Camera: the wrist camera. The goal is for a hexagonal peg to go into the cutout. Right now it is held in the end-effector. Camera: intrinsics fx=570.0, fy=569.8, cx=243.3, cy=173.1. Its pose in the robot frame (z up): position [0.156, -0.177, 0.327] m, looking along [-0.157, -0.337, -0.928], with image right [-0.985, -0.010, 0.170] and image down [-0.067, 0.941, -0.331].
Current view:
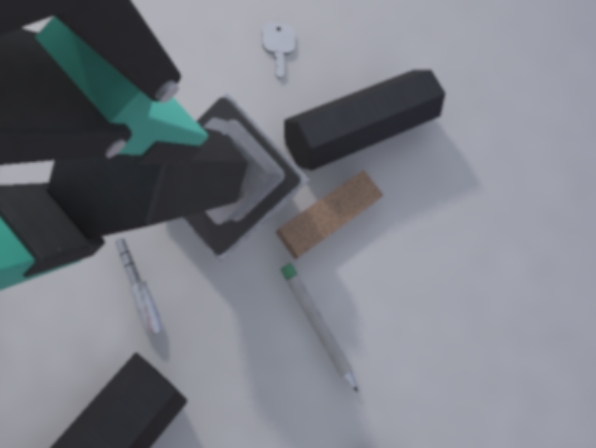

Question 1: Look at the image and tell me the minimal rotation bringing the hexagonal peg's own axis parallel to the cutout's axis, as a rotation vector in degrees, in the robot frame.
[0, 0, 0]
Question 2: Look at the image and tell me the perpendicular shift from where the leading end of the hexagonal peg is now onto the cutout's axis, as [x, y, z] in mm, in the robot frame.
[3.0, -0.3, -1.2]
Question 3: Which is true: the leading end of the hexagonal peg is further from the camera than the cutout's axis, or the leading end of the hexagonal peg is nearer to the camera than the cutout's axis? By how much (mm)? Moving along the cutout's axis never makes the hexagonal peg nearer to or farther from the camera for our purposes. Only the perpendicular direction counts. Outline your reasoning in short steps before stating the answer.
Tip at (209, 171), cutout at (216, 170)
Gap along the axis ≈ 24.3 mm
Pushed straight in, it lands at (222, 171)
Its miss has a component of 6.0 px nearer to the camera
Scale that way ≈ 1.86 px/mm
Offset = 6.0 / 1.86 = 3.2 mm
So: 3.2 mm nearer
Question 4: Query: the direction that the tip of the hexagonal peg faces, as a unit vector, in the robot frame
[-0.37, -0.34, -0.86]
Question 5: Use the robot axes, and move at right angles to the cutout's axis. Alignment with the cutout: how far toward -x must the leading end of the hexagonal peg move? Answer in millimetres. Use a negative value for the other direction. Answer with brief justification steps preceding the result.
Move toward the bottom of the picture ≈ -0.2 mm, along [-0.10, 0.94, -0.33]
Move further from the camera ≈ 3.2 mm, along [0.92, -0.03, -0.38]
x: -0.2 × -0.1 + 3.2 × 0.92 = 3.0 mm
So: -3.0
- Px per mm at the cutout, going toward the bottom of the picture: 1.9
